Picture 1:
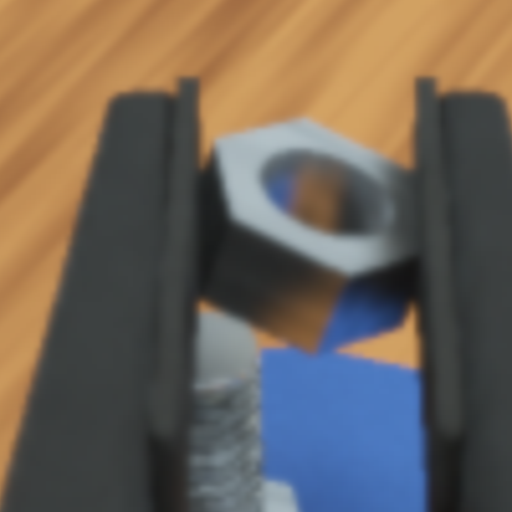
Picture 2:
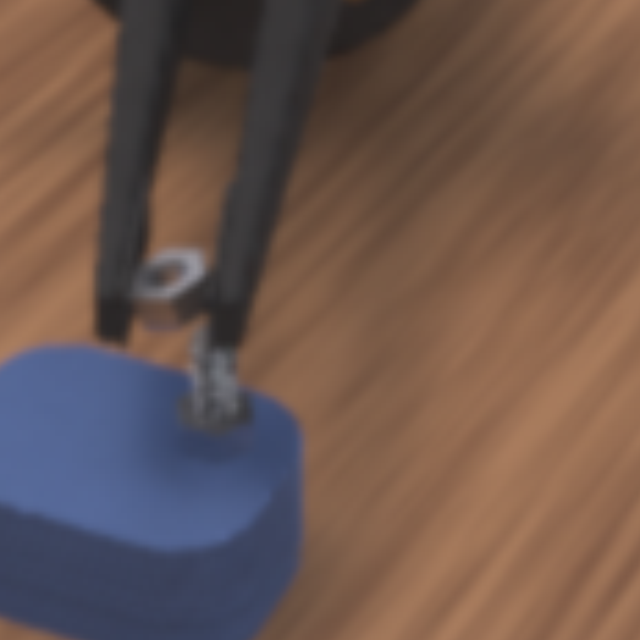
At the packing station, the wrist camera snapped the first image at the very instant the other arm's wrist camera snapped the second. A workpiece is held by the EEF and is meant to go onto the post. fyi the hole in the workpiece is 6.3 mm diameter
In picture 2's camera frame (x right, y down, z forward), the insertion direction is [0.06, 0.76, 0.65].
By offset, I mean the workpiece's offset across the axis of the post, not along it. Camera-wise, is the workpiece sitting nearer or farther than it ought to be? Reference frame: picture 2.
farther
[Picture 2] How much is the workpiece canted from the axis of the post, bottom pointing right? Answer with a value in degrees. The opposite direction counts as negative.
18.0
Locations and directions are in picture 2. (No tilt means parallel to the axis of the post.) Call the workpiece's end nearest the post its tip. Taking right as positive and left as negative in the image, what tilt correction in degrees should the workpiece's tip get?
-18.0°
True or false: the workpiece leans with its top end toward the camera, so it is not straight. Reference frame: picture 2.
False
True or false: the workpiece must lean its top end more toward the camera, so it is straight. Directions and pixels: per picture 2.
True
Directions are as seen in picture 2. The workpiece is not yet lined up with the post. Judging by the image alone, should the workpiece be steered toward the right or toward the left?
Toward the right
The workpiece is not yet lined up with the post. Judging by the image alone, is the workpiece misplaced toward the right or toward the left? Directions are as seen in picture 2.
Toward the left
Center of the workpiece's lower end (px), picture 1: (290, 279)
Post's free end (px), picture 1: (198, 347)
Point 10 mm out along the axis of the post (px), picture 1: (192, 168)
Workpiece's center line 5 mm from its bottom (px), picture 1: (325, 194)
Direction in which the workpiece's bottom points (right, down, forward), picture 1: [-0.31, 0.76, 0.57]
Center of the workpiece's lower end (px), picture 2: (179, 307)
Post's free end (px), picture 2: (213, 335)
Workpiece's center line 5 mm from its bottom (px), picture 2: (165, 275)
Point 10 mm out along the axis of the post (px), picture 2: (212, 270)
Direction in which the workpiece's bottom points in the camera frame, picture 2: [0.36, 0.75, 0.56]
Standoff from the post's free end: 4.0 mm
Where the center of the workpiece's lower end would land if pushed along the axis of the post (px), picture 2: (179, 333)
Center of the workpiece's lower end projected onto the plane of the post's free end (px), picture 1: (291, 349)
